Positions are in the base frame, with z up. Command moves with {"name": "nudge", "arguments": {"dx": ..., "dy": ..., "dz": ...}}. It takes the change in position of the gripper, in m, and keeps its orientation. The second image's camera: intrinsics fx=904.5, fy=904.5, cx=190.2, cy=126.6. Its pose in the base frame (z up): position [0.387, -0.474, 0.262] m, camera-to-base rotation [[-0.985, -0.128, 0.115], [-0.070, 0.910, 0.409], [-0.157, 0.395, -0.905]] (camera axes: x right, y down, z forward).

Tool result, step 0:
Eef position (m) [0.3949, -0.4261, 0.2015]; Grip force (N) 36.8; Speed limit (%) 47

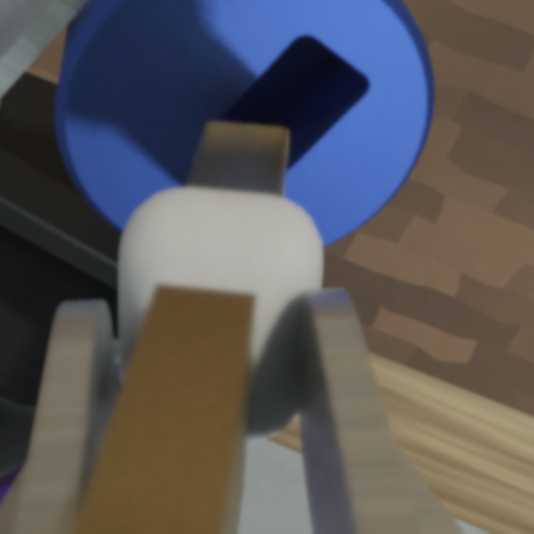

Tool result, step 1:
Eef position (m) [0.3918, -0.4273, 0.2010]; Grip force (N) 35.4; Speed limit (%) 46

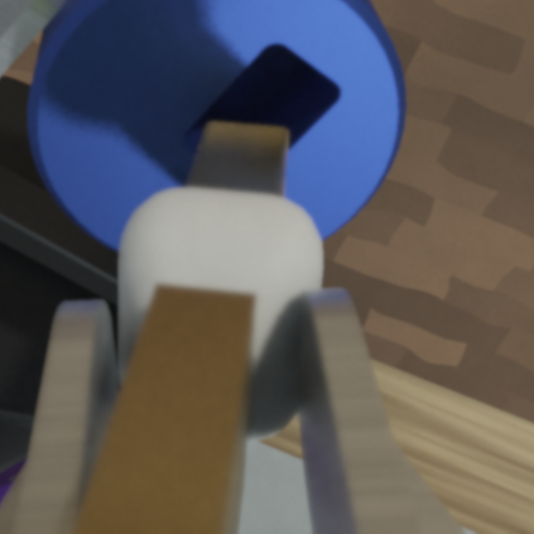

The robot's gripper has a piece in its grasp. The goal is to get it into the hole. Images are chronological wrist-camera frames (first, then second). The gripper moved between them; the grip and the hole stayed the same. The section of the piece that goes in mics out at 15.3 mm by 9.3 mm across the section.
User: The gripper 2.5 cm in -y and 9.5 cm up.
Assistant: {"name": "nudge", "arguments": {"dx": 0.0000, "dy": -0.0250, "dz": 0.0950}}

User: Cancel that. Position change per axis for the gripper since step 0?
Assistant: [-0.0031, -0.0012, -0.0005]
